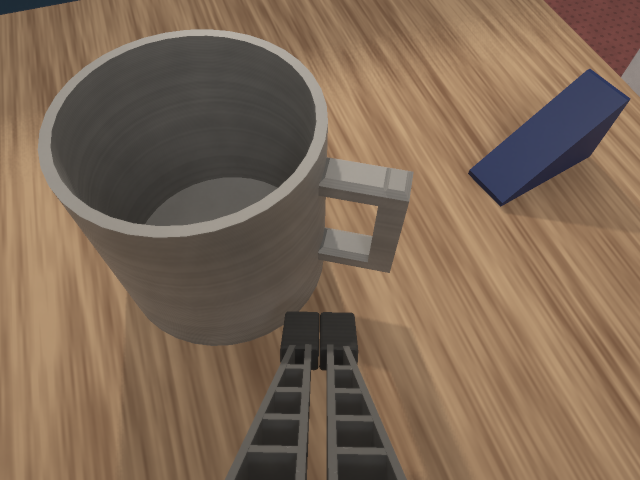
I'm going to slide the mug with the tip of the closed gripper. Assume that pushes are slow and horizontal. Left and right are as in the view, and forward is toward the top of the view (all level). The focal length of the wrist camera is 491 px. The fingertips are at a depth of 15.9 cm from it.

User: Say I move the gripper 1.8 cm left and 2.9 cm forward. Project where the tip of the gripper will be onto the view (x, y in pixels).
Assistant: (269, 245)

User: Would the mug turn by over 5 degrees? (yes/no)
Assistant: no

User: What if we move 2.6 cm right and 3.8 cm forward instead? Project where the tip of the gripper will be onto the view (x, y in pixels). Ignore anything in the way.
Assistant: (389, 224)
